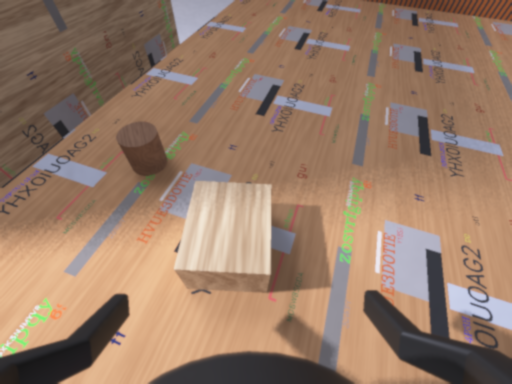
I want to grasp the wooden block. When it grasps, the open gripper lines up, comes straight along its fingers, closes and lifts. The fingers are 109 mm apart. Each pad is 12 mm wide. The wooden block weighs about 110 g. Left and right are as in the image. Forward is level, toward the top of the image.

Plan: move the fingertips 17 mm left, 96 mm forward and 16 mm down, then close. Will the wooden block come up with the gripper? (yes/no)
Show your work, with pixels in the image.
Open fingertips: [154, 170] and [300, 171]
Their height above the table: 56 mm
Way in: clear.
Between the pads: nothing. They close 15 mm to the side of it.
Answer: no
